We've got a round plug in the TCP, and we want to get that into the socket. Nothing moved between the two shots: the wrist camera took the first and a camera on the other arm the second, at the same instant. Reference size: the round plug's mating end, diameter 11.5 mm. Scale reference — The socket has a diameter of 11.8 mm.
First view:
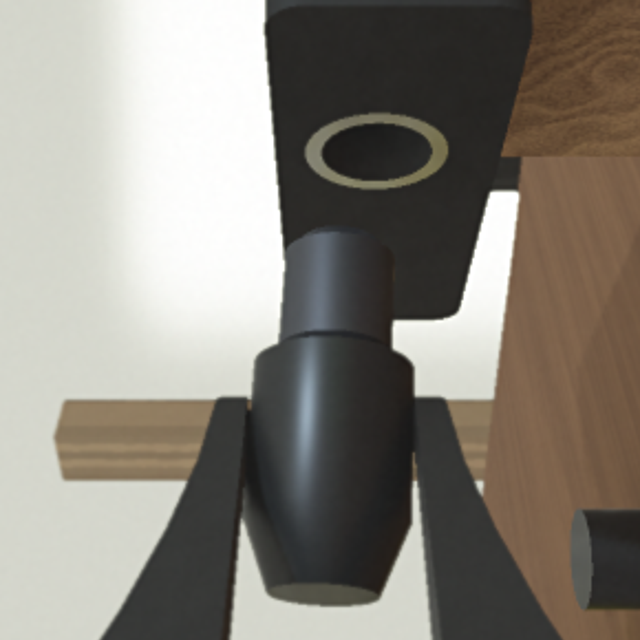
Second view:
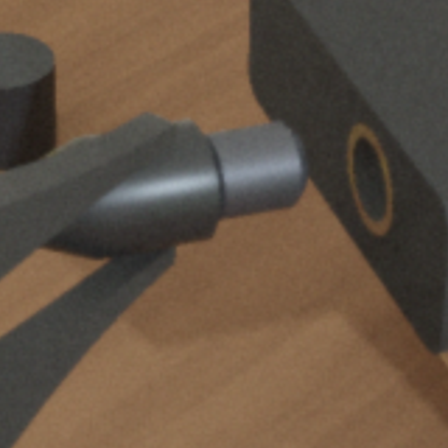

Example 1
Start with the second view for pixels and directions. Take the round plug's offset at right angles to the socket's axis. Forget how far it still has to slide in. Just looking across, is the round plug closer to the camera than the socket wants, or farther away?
closer

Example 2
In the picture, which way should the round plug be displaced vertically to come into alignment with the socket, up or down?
Down

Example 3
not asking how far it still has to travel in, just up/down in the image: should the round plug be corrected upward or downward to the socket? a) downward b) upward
a

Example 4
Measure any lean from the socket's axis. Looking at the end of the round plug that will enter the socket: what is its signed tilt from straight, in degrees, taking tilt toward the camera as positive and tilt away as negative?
-3°

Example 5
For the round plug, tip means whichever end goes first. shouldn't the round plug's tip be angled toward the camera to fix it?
yes

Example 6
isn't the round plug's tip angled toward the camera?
no
